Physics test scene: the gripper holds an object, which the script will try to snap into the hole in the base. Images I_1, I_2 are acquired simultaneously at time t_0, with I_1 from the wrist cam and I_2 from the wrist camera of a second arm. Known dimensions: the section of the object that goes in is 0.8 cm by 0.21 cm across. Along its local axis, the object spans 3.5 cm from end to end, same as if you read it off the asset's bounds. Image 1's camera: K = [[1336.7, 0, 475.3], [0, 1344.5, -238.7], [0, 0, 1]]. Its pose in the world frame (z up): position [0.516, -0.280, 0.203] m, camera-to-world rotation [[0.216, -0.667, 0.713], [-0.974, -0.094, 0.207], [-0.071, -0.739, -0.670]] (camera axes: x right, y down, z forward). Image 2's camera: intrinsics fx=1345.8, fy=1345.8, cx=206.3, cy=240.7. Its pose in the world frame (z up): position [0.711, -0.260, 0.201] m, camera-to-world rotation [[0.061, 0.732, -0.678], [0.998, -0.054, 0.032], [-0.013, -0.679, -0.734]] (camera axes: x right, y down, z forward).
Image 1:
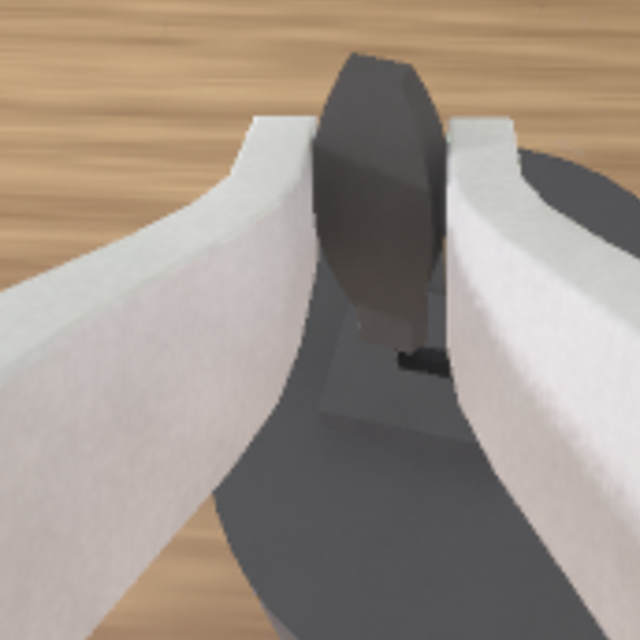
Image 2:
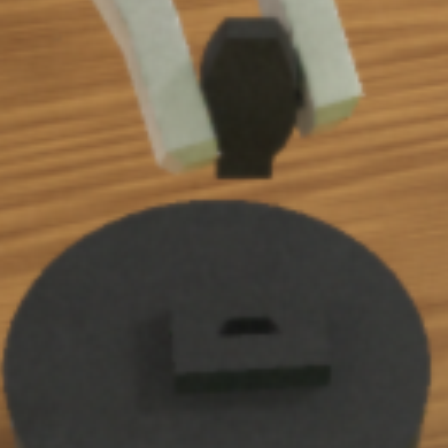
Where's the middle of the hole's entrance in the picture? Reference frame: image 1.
(429, 359)
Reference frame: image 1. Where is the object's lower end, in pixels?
(389, 340)
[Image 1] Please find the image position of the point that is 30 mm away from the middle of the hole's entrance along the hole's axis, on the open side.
(402, 234)
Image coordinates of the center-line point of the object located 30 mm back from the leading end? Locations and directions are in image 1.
(378, 114)
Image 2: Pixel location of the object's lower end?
(243, 172)
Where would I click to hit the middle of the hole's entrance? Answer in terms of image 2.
(248, 325)
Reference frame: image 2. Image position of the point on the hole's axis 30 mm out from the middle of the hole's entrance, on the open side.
(250, 185)
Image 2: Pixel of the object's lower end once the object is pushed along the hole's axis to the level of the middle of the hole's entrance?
(242, 282)
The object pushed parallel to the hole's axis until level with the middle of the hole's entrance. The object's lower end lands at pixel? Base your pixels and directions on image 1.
(412, 433)
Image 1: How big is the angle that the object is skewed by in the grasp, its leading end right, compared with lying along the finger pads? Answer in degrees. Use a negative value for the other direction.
2.0
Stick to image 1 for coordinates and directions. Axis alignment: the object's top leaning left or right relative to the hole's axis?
Right
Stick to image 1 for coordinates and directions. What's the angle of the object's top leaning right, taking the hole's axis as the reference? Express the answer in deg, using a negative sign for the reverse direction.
7.5
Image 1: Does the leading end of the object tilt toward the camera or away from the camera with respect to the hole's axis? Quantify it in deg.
Toward, 14.7 deg
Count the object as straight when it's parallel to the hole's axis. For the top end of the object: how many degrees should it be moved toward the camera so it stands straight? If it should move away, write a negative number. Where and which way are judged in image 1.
+14.7°
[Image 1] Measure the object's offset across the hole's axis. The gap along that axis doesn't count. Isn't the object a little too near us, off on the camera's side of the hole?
Yes
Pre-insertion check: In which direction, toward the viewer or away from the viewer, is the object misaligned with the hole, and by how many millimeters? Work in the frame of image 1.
Toward the viewer, 8 mm
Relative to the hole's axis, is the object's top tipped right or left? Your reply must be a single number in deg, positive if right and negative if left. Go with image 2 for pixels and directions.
1.4
